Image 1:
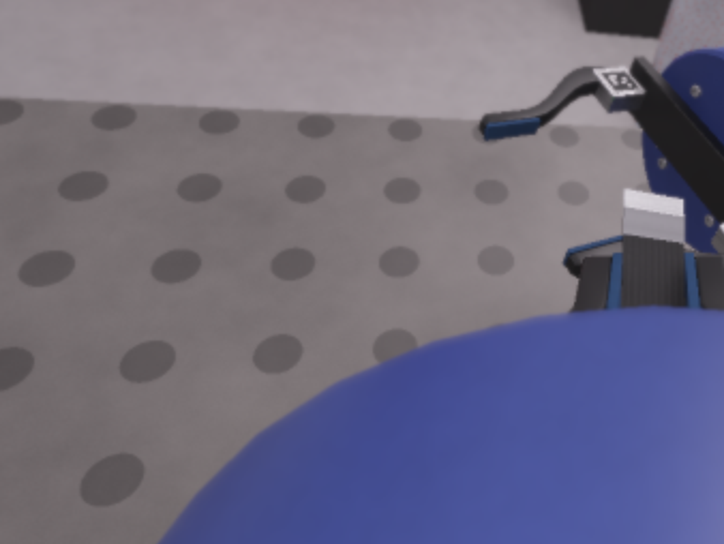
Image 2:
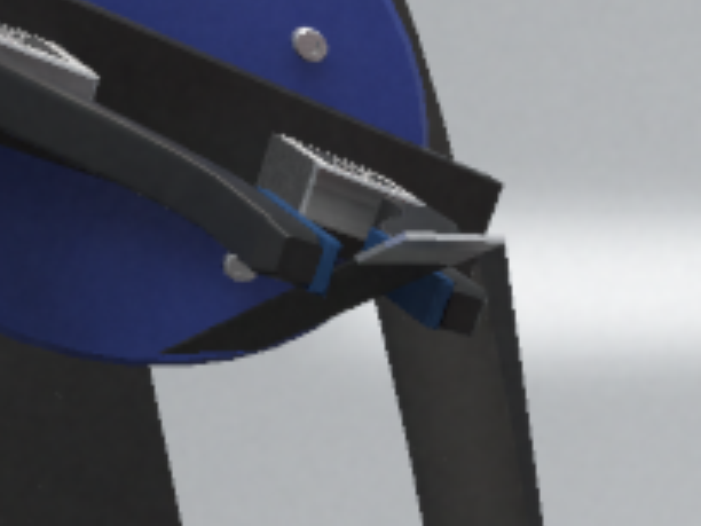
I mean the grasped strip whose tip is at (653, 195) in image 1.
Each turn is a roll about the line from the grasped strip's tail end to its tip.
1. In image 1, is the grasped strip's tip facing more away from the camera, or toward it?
Away
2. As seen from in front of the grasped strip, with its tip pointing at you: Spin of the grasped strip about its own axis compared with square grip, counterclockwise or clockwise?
Counterclockwise
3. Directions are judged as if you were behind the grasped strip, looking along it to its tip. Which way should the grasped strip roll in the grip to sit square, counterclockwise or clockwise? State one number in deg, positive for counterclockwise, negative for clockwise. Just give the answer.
19
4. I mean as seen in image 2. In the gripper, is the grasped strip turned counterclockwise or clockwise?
Counterclockwise
